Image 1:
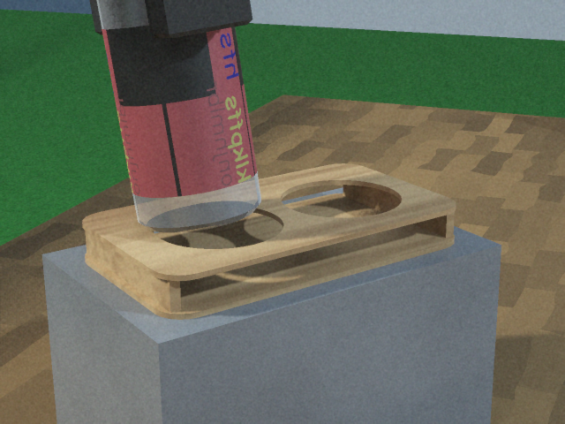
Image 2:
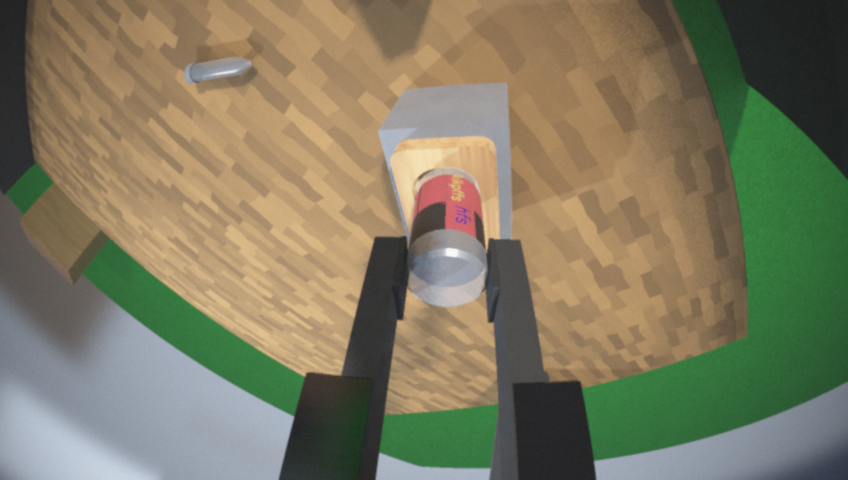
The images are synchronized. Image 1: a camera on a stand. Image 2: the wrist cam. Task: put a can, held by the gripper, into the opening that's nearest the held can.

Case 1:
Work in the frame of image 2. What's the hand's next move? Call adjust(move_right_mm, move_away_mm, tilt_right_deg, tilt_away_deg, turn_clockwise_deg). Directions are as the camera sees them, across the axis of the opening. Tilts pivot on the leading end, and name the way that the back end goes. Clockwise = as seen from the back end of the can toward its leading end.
adjust(-2.4, 4.4, -6, 6, 0)
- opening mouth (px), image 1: (218, 225)
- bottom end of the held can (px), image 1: (200, 216)
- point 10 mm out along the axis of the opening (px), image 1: (217, 191)
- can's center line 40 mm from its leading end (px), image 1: (176, 73)
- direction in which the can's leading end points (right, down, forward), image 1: [0.14, 0.96, 0.25]
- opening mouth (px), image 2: (443, 194)
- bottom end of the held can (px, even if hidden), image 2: (448, 192)
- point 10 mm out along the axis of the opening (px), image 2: (440, 205)
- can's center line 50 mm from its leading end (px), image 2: (447, 253)
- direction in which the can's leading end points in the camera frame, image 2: [0.06, -0.65, 0.76]
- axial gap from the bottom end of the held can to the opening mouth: 2.5 mm
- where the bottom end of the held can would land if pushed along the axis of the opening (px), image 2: (449, 189)
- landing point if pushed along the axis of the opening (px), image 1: (201, 224)
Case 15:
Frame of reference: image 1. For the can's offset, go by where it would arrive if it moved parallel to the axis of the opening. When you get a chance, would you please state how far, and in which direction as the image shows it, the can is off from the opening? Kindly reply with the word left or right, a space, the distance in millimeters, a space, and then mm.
left 4.8 mm
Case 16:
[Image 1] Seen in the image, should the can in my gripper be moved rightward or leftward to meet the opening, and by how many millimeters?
Rightward, 4.8 mm
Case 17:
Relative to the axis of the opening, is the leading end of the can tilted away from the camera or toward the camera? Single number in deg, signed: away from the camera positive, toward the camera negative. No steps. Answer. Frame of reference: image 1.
-5
